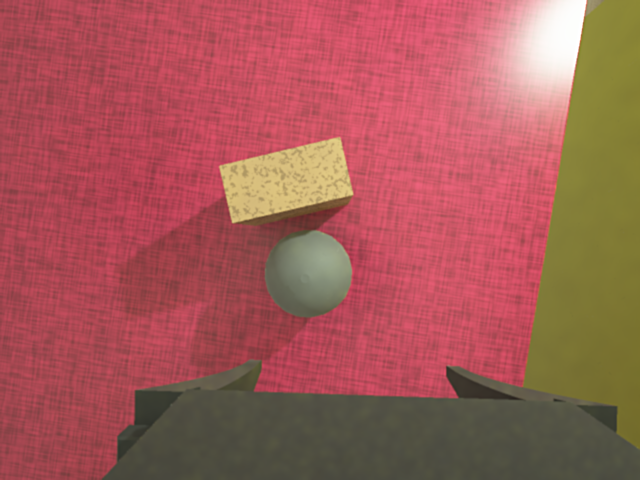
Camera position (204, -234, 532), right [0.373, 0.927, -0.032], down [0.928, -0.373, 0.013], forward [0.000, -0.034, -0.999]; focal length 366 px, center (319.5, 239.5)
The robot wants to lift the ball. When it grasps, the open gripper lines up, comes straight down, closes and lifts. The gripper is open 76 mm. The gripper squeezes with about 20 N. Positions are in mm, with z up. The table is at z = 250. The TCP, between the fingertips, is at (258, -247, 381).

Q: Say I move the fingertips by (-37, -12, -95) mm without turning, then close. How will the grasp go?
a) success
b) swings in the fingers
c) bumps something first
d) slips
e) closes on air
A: a

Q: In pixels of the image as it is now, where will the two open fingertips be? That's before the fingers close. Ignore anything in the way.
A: (252, 271) and (364, 273)

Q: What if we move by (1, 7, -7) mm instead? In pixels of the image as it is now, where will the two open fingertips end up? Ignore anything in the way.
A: (280, 356) and (456, 362)

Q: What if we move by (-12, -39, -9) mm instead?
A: (175, 364) and (346, 369)
